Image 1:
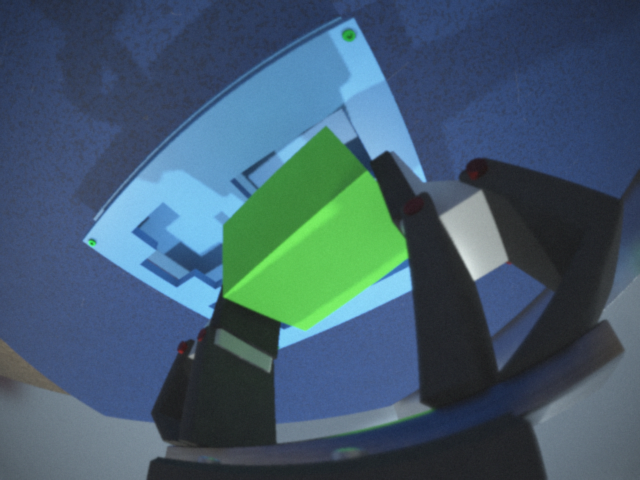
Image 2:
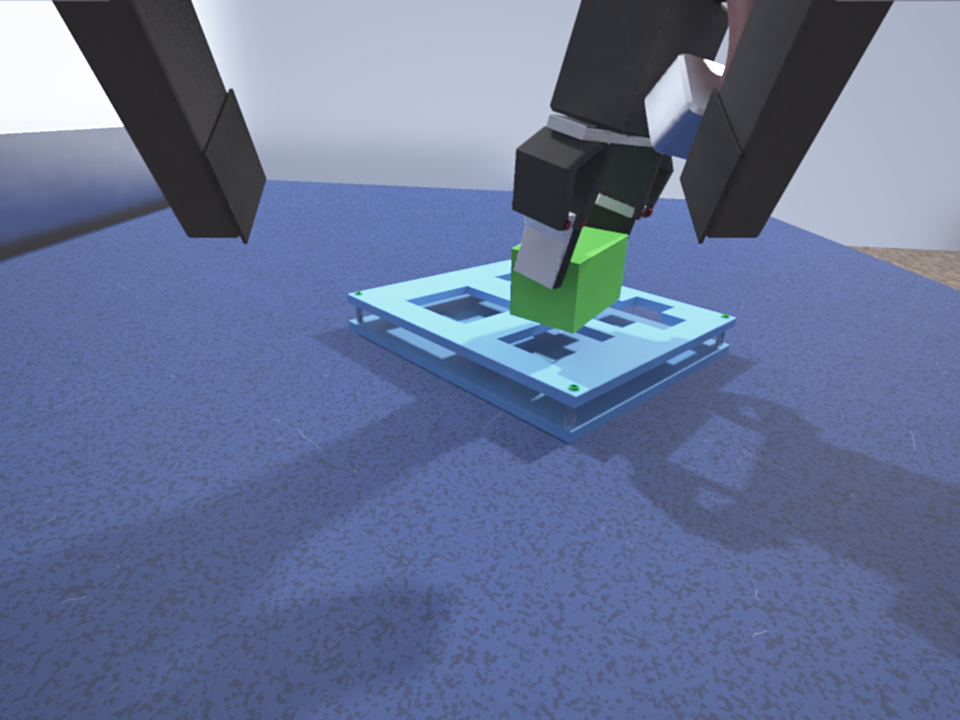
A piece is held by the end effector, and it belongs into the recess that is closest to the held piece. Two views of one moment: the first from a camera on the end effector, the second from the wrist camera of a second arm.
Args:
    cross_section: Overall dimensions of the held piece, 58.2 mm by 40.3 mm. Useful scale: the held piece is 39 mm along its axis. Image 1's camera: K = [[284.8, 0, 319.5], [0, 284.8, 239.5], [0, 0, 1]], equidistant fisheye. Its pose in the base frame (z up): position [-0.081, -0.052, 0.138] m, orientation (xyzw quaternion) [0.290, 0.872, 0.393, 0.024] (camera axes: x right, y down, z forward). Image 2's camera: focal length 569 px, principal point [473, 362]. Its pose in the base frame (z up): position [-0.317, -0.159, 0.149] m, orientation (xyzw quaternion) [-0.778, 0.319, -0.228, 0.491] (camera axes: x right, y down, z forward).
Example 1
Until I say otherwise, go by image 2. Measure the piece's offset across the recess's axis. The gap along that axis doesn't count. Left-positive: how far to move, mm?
3 mm
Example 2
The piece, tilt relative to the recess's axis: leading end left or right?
right
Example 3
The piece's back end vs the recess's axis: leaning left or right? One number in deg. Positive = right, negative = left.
-1.8
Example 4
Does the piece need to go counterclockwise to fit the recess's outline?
No
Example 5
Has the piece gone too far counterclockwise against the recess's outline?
Yes
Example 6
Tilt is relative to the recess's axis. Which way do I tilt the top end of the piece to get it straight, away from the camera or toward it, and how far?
Away from the camera, 5.7 degrees
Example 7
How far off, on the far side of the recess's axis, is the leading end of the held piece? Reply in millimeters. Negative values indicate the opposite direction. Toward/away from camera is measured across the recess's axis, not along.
+4
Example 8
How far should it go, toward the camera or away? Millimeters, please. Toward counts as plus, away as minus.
+4 mm
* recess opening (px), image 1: [308, 176]
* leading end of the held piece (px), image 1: [304, 205]
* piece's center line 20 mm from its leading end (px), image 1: [315, 234]
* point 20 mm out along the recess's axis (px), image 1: [315, 202]
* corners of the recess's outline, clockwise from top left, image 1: [229, 180], [343, 108], [380, 175], [281, 231]
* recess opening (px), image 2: [556, 337]
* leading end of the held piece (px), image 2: [566, 306]
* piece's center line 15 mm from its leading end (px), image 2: [568, 282]
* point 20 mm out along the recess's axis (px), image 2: [560, 305]
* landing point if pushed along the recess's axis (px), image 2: [562, 336]
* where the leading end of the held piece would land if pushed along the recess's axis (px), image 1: [298, 181]
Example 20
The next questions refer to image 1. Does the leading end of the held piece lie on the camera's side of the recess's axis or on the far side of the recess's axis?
far side
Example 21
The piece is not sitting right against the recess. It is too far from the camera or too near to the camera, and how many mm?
Too far from the camera, by 1 mm.
